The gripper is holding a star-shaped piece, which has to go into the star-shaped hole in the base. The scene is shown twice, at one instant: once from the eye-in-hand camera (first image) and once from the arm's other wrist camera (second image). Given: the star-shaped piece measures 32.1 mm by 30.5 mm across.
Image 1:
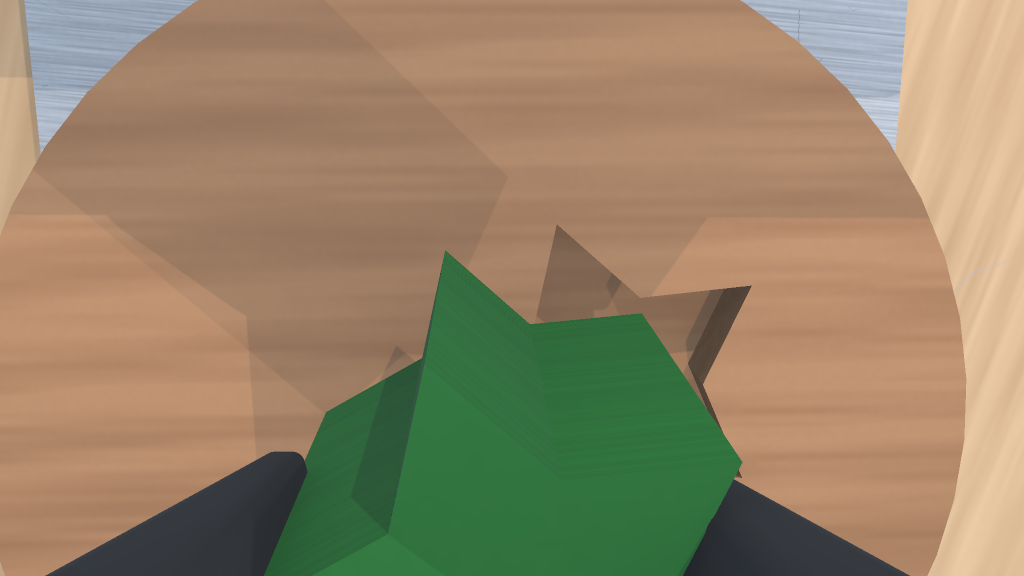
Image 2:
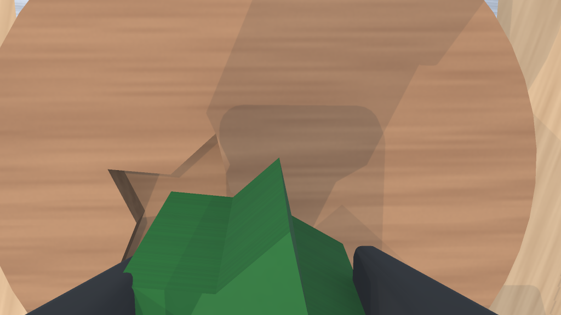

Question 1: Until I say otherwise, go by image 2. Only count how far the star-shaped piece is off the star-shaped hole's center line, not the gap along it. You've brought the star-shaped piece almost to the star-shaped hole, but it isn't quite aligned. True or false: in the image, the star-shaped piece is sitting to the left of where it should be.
False
